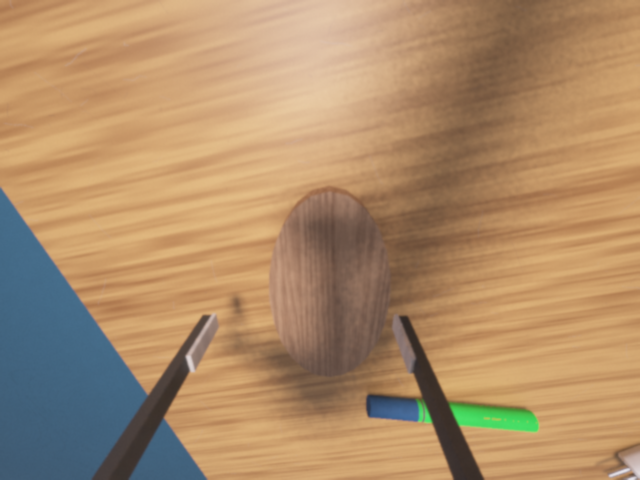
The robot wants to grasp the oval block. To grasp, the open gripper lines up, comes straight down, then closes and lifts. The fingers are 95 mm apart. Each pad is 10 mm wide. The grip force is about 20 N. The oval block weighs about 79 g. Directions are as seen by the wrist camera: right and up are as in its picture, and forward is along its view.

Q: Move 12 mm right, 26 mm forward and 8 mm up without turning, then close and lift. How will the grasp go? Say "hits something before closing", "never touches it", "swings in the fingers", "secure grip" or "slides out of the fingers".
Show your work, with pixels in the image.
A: Open fingertips: (253, 295) and (400, 295)
Their height above the table: 10 mm
Way in: clear.
The fingers overlap it by 7 mm from their tips.
Width at the pads: 74 mm
Once gripped, the pads press on it head-on.
Weight: about 79 g
Center of mass: (329, 292), 2 mm horizontally from the middle of where it's gripped
The pads can hold that.
Answer: secure grip

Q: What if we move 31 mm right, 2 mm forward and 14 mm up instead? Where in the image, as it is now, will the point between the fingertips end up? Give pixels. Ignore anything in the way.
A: (361, 293)

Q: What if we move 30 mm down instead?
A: (305, 375)

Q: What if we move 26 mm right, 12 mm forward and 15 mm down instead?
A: (349, 339)

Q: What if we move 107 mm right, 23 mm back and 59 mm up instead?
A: (539, 206)

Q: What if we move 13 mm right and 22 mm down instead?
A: (329, 361)
